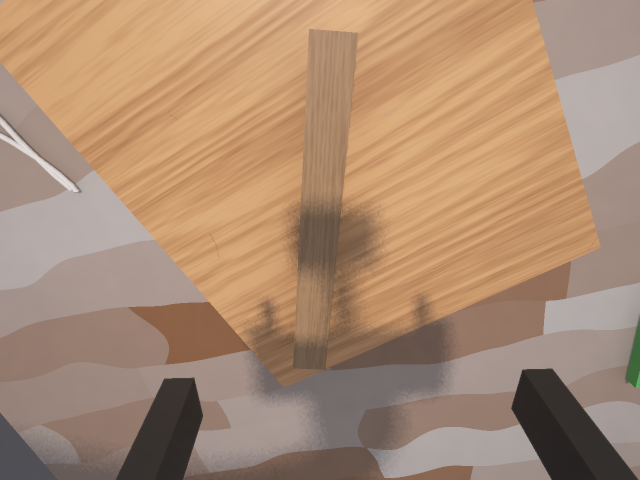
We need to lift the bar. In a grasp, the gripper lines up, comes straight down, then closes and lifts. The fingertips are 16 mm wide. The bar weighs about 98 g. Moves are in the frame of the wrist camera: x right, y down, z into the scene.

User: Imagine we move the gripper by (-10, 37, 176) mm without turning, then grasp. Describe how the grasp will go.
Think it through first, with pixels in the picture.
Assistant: Open fingertips: (260, 347) and (381, 344)
Their height above the table: 13 mm
Way in: clear.
The fingers overlap it by 18 mm from their tips.
Width at the pads: 24 mm
Once gripped, the pads press on it head-on.
Weight: about 98 g
Center of mass: (318, 225), 105 mm horizontally from the middle of where it's gripped
The pads can hold that.
Answer: It's held firmly, and lifts cleanly.

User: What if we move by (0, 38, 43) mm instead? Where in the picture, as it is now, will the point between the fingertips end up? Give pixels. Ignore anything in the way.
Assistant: (346, 439)

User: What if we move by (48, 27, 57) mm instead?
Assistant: (450, 399)

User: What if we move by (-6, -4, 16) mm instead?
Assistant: (334, 360)

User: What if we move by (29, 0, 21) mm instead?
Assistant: (432, 368)

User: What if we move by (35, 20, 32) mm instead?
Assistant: (438, 408)

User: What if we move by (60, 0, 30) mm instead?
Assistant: (507, 360)

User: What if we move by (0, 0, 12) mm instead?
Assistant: (353, 377)
